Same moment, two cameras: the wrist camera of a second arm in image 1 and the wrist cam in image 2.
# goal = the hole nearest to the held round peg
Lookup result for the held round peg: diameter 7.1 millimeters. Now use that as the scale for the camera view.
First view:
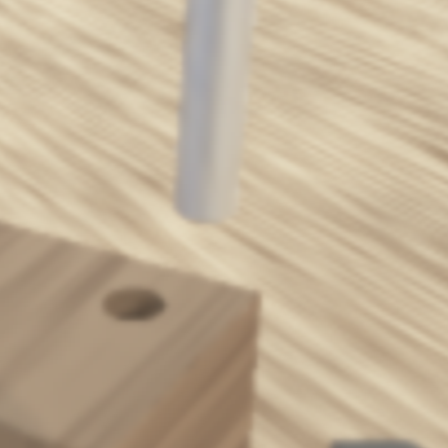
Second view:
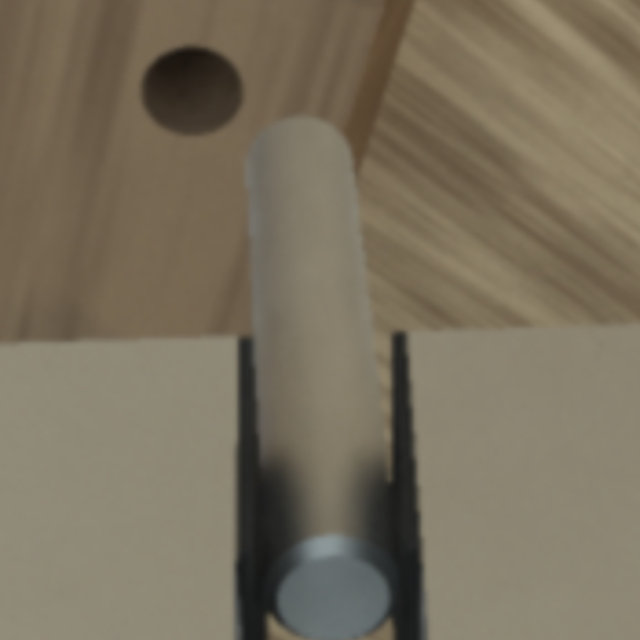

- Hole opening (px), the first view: (133, 304)
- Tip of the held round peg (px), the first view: (204, 214)
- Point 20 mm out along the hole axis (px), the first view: (134, 147)
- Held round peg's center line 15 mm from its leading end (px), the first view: (214, 83)
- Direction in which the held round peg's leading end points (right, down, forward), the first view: [-0.01, 0.84, 0.54]
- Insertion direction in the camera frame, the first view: [0.04, 0.80, 0.60]
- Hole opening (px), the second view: (191, 91)
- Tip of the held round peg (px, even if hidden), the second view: (299, 158)
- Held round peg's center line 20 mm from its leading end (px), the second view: (311, 319)
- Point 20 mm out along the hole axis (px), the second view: (186, 253)
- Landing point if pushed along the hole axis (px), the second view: (295, 67)
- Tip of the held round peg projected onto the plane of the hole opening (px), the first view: (200, 304)
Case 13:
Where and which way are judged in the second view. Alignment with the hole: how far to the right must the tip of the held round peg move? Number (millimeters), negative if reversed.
-7.5
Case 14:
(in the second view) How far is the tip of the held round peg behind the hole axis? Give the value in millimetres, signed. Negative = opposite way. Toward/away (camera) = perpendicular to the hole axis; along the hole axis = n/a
-2.0
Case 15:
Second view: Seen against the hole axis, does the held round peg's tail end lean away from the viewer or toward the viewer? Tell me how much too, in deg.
5 degrees toward
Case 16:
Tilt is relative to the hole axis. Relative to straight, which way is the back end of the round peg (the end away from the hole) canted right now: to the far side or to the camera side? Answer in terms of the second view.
Camera side
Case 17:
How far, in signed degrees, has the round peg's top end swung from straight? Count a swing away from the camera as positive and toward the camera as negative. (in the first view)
+4°
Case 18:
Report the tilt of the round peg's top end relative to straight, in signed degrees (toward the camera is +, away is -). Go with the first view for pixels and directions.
-4°
